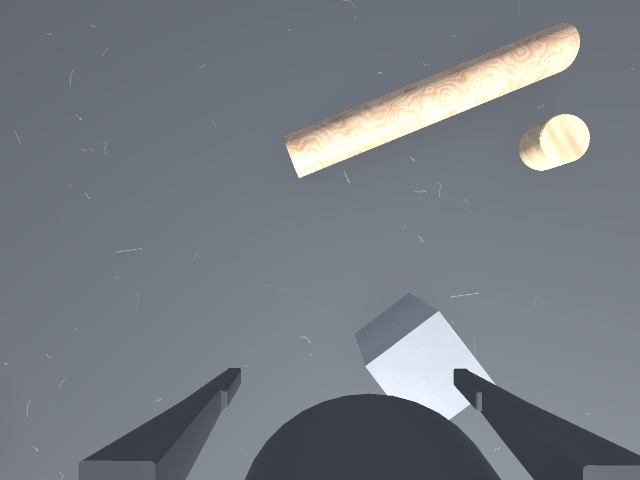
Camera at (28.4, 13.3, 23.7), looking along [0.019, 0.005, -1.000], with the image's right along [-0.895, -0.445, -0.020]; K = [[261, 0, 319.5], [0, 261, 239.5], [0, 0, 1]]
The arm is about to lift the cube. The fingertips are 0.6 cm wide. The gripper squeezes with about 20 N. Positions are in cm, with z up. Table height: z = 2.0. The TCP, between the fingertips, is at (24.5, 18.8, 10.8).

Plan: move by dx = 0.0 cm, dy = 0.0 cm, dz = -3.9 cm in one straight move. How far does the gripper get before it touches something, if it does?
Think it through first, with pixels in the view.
Path of the gripper's tip: (346, 376) to (341, 344)
Height above the table: 8.8 cm to 4.9 cm
After 3.2 cm, a finger hits the cube at (437, 343).
Answer: About 3.2 cm
